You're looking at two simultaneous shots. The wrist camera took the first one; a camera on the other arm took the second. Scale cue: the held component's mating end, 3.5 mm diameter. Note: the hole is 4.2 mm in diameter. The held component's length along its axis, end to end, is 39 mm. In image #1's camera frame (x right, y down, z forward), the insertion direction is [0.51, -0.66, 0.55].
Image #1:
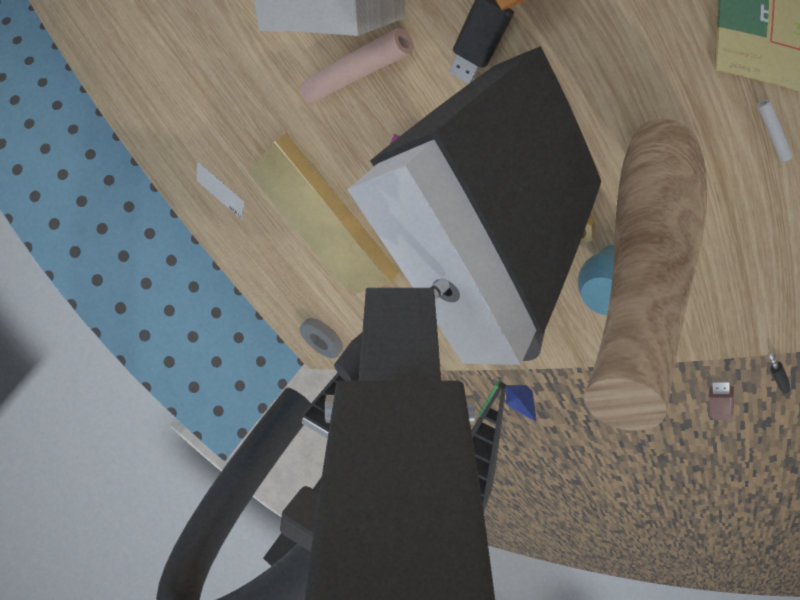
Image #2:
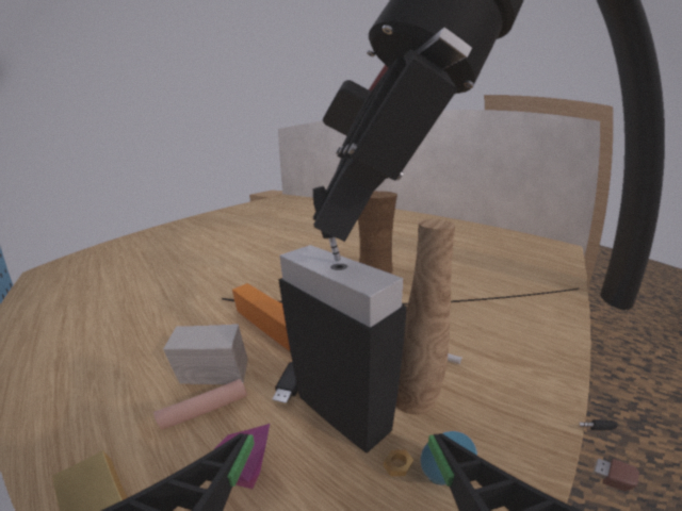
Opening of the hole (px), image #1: (446, 290)
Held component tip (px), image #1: (445, 282)
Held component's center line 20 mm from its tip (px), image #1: (396, 325)
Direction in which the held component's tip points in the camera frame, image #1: [0.67, -0.56, 0.49]
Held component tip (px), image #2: (338, 260)
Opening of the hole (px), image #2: (339, 266)
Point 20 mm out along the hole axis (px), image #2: (337, 228)
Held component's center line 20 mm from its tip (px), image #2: (328, 224)
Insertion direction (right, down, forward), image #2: [0.04, 0.93, 0.37]
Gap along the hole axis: 1.4 mm
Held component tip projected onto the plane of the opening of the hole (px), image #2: (338, 263)
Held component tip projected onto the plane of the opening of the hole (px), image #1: (447, 279)
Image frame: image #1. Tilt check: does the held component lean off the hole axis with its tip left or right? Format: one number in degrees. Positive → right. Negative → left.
11
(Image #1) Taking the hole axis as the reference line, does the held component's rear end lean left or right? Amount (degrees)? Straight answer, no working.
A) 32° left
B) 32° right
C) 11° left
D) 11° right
C
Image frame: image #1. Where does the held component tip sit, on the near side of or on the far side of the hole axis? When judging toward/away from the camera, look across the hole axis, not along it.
Near side
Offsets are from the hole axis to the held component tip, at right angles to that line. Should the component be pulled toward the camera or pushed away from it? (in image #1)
pushed
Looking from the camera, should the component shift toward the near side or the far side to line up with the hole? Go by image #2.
Near side
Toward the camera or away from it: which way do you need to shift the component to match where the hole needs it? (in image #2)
Toward
